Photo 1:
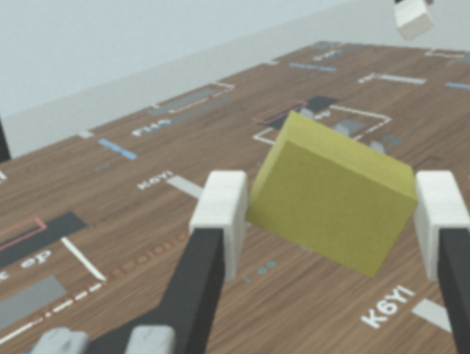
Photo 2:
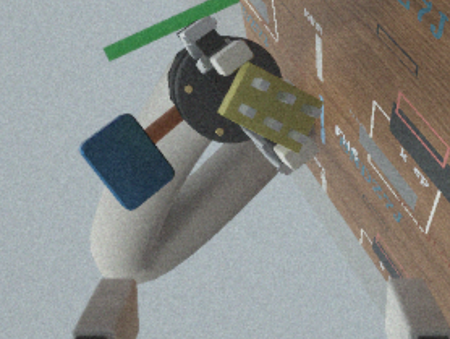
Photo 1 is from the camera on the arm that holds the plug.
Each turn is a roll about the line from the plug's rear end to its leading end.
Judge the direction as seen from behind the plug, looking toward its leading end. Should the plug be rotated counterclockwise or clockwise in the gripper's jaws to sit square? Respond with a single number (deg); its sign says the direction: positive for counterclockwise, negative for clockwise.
27

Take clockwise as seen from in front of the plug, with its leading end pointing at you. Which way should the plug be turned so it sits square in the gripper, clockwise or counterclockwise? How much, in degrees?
Clockwise, 27 degrees
